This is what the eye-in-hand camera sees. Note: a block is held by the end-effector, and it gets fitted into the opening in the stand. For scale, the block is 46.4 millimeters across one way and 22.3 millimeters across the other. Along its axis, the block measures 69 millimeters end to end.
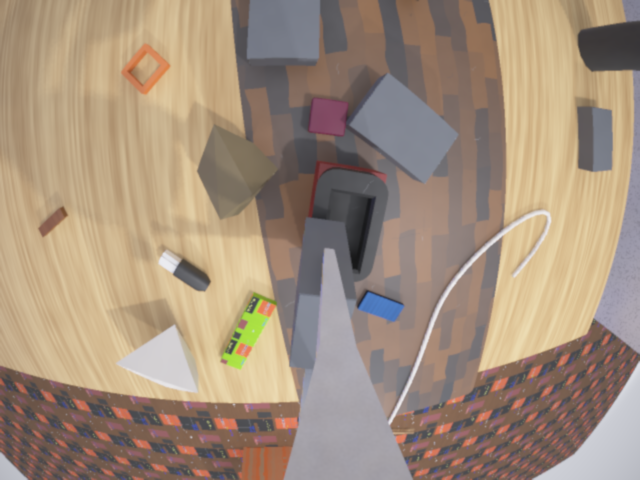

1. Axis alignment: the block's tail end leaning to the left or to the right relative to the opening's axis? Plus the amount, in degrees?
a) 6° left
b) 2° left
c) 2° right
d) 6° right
c
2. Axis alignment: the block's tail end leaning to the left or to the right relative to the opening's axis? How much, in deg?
Right, 2°
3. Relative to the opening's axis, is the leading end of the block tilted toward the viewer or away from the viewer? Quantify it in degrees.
Toward, 11°
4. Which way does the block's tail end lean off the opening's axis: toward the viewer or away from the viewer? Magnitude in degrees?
Away, 11°
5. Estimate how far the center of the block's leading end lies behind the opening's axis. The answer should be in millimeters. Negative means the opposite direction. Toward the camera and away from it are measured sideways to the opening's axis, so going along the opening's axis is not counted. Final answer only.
11.4
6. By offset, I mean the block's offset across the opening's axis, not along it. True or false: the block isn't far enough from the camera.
False
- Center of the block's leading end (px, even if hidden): (319, 253)
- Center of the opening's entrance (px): (346, 233)
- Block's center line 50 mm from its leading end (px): (319, 308)
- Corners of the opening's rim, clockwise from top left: (333, 192), (372, 198), (357, 271), (321, 265)
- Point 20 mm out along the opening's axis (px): (347, 243)
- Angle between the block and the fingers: 0°
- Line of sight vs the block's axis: 31°
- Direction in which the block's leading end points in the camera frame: [0.00, -0.48, 0.88]
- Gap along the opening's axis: 5.0 mm
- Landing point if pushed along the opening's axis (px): (319, 250)
